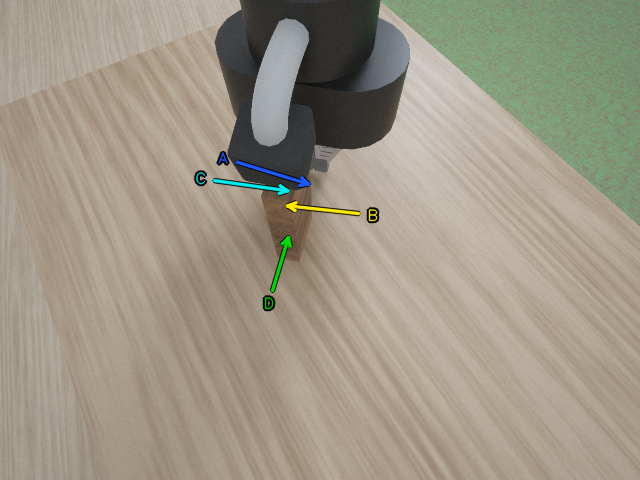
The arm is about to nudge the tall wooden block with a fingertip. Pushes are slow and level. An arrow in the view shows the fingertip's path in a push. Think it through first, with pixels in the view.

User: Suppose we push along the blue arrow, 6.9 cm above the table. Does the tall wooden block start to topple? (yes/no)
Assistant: Center of mass: [291, 208]
Path: [237, 162] to [308, 184]
The push is 6.9 cm up, and the edge of the base is 0.9 cm past the center of mass.
Tipping takes table friction over about 0.1, and most tables have more.
Answer: yes
